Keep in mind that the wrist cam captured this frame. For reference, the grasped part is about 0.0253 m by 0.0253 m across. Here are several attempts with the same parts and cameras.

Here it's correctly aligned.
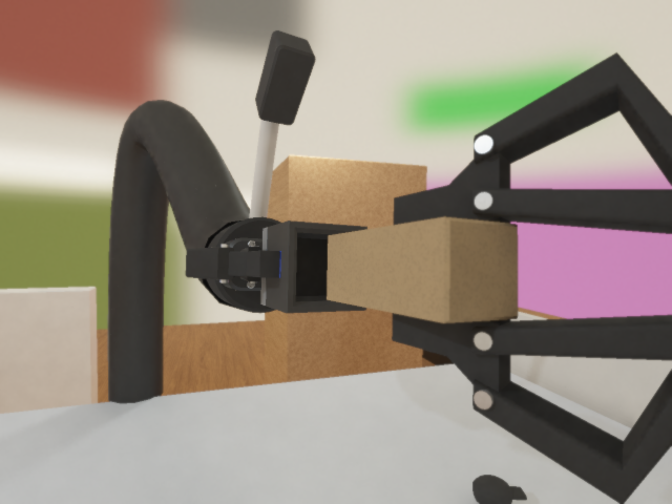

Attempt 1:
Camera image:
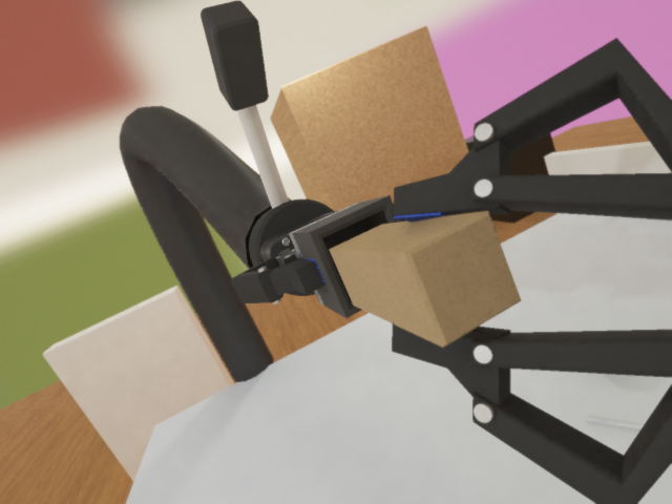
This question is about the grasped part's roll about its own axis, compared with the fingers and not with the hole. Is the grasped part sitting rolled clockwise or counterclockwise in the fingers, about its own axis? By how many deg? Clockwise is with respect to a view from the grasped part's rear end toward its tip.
Counterclockwise, 26°
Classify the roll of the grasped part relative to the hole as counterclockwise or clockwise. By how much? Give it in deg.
0°
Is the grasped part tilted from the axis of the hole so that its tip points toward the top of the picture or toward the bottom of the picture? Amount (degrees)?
Down, 1°
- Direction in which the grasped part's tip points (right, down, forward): [-0.27, -0.02, 0.96]
